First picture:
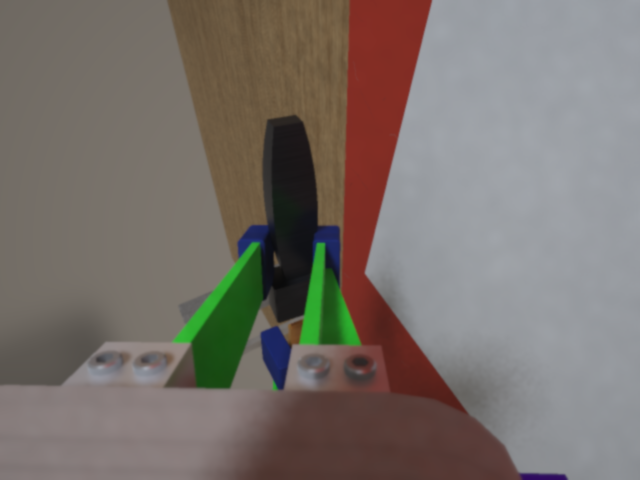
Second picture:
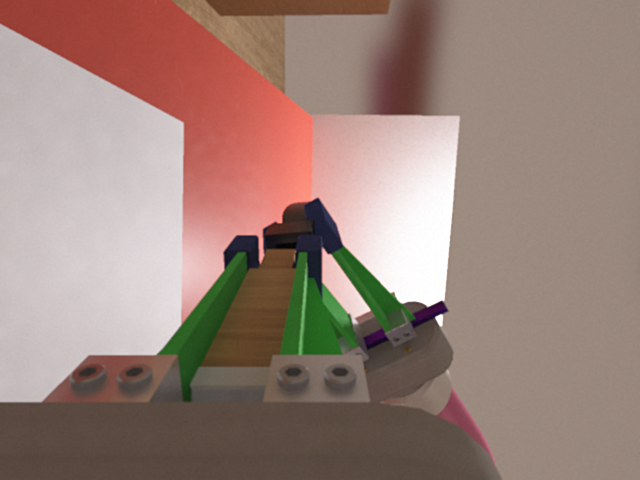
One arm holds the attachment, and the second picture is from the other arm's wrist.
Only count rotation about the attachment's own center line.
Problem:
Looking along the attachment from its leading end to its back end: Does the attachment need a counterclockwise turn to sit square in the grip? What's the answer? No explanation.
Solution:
Yes

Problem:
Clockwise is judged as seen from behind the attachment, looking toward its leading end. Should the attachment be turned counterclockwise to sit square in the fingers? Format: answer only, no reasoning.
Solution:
No

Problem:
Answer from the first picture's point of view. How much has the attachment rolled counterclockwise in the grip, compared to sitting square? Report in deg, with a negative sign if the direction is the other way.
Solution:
25
